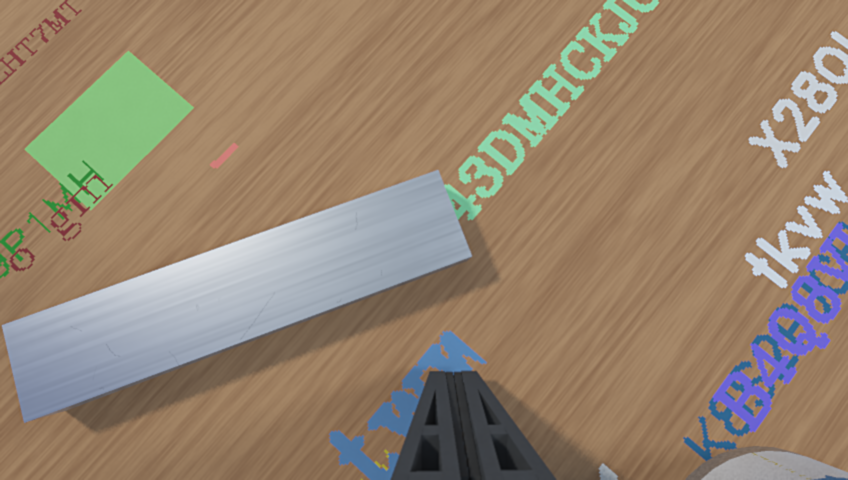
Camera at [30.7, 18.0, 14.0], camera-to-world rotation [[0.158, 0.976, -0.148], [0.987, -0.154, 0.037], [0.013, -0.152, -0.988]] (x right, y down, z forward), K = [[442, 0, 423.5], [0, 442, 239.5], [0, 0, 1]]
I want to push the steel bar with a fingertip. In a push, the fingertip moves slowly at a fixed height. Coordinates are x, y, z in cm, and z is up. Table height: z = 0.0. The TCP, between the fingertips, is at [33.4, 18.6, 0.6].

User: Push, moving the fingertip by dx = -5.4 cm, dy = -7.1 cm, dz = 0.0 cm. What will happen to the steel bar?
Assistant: It slides, and turns counterclockwise by about 20° (seen from above).

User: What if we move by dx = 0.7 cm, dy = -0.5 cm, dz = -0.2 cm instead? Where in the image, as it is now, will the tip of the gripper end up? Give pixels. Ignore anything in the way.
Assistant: [438, 424]
